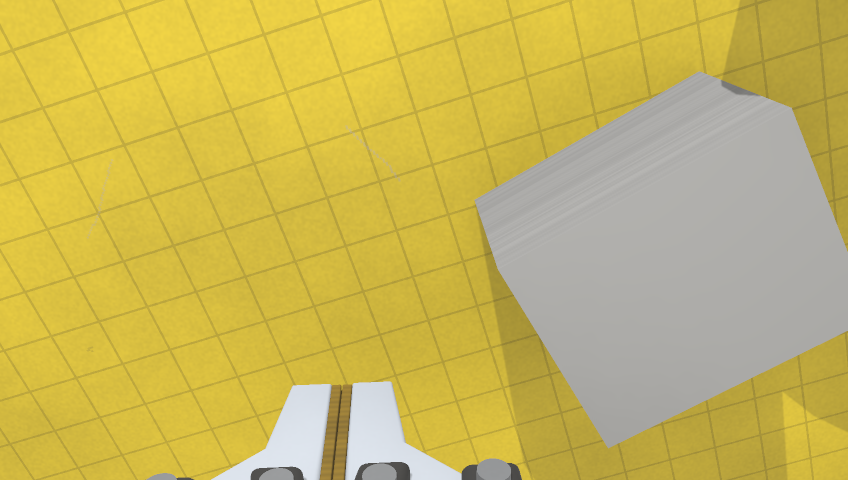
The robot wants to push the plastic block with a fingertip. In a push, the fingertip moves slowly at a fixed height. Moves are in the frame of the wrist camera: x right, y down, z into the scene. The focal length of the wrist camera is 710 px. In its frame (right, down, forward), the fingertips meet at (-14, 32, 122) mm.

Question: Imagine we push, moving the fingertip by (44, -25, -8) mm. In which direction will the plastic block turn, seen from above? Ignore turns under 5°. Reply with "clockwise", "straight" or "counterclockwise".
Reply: straight
